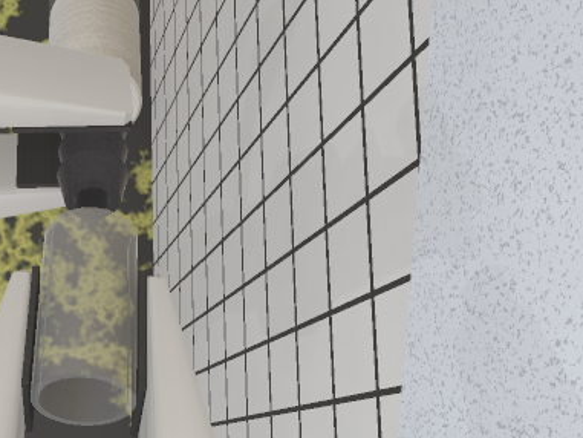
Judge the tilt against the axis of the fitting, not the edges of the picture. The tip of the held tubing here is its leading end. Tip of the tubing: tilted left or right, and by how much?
Right by 2°
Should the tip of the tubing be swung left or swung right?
It should be swung left.
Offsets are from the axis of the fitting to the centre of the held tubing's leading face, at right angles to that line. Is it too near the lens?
Yes
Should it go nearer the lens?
No
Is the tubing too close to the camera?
Yes.
